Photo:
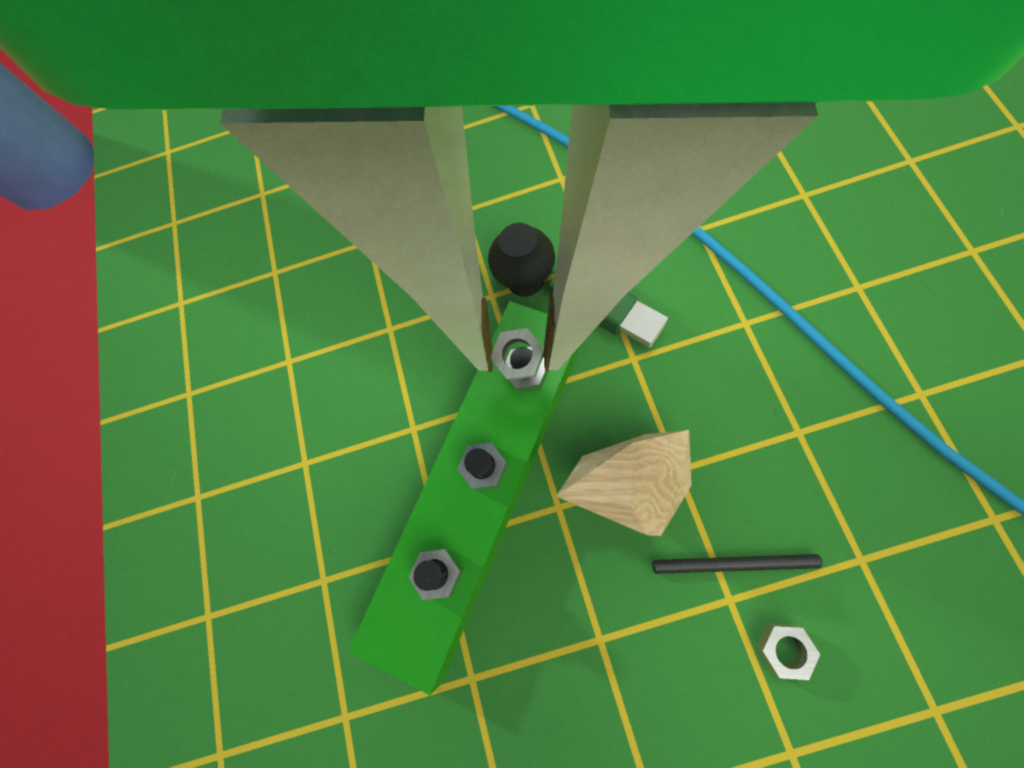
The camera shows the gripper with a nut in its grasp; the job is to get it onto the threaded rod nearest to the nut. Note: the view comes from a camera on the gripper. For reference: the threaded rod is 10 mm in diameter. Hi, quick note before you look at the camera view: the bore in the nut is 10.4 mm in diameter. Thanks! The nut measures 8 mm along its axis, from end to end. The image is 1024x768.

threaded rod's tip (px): (522, 358)
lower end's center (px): (519, 356)
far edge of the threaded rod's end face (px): (519, 347)
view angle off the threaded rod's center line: 21.2 degrees
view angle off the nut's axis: 8.3 degrees
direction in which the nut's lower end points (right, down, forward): [0.10, 0.06, 0.99]
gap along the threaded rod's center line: 11.5 mm
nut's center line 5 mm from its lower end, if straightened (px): (517, 351)
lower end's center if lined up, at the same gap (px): (519, 347)
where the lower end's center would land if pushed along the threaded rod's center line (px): (522, 367)
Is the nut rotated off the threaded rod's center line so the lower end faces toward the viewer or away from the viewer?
away
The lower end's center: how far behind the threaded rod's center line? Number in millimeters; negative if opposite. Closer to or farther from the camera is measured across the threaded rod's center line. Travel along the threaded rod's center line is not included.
-3.4
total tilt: 13.9 degrees
